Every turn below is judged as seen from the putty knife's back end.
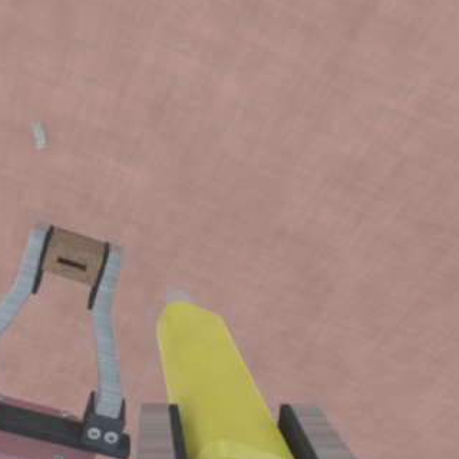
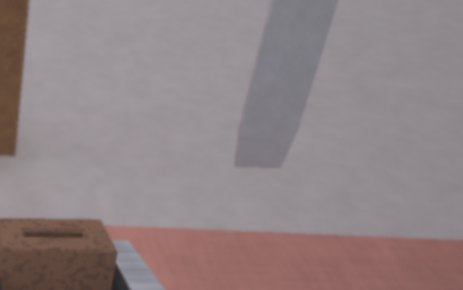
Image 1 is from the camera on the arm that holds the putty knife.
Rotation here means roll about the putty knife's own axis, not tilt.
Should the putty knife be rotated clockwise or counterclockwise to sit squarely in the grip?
Counterclockwise
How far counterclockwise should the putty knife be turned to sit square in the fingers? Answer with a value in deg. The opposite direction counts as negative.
21
